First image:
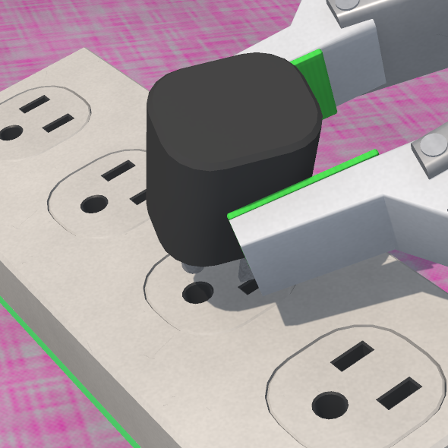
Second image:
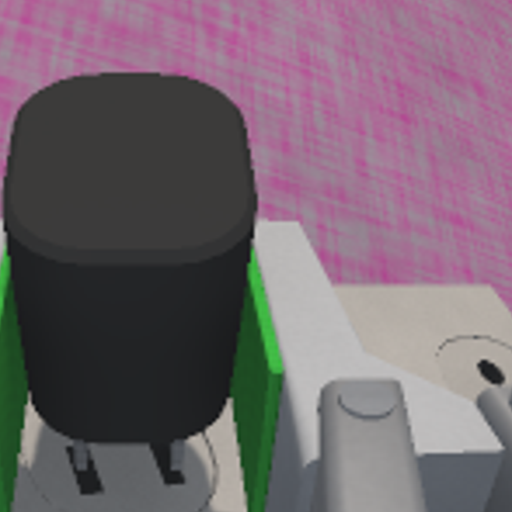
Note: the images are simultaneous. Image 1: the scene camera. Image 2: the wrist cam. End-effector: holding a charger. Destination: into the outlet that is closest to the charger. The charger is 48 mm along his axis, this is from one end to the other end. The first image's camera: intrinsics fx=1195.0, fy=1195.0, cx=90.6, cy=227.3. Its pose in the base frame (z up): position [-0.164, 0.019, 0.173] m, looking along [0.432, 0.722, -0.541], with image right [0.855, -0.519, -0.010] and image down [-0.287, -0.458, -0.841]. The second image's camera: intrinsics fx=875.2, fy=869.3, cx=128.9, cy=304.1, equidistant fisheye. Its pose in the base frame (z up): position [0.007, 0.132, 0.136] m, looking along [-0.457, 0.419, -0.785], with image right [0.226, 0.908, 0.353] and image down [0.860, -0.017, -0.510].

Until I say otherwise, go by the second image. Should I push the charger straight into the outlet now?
No. Tilt the charger's back end 13° right and 12° away from the camera, pivoting on its tip. Twist it 18° counterclockwise, as seen from its back end. Shift the charger 0.8 mm left and 0.6 mm away from the camera. Then slide it straight in.
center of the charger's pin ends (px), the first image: (219, 258)
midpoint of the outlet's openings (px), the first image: (220, 278)
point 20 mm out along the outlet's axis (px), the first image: (205, 206)
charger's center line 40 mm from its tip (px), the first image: (231, 135)
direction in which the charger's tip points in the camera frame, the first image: [0.03, 0.58, 0.82]
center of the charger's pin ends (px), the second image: (129, 421)
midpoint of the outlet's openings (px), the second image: (115, 436)
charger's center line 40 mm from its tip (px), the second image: (129, 211)
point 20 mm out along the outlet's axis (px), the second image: (158, 344)
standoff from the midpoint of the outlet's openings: 5.0 mm
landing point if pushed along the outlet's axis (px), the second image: (119, 442)
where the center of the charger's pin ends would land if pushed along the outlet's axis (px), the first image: (223, 275)

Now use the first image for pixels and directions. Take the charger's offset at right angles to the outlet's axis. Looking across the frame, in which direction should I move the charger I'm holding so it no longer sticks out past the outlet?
To the left.

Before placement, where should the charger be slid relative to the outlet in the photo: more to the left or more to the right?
It should be slid more to the left.
